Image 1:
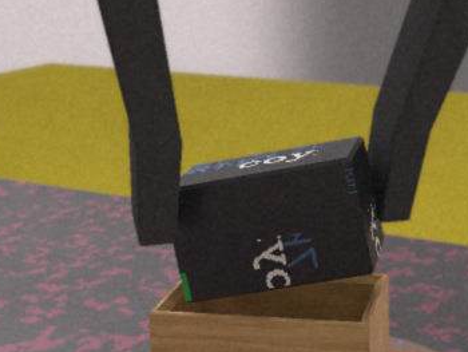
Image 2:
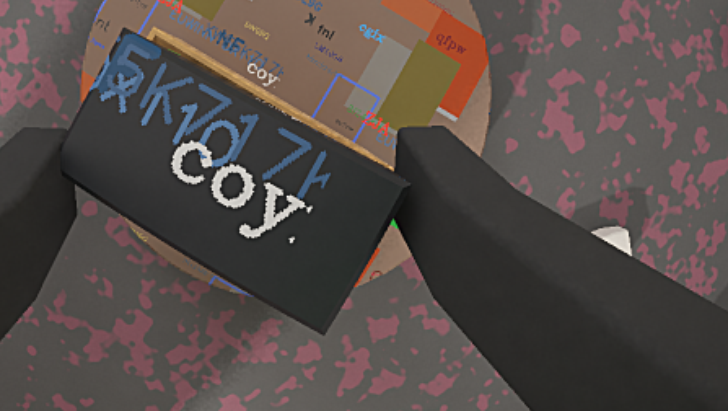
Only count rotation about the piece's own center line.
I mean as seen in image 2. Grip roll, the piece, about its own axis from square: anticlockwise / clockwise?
clockwise
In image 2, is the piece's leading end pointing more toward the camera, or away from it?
away
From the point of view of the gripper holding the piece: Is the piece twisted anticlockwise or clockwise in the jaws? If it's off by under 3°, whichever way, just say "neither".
clockwise
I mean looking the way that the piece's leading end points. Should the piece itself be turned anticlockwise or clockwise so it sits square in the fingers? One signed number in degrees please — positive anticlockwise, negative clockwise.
+29.5
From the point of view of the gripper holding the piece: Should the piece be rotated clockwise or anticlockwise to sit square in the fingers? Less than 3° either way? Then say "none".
anticlockwise
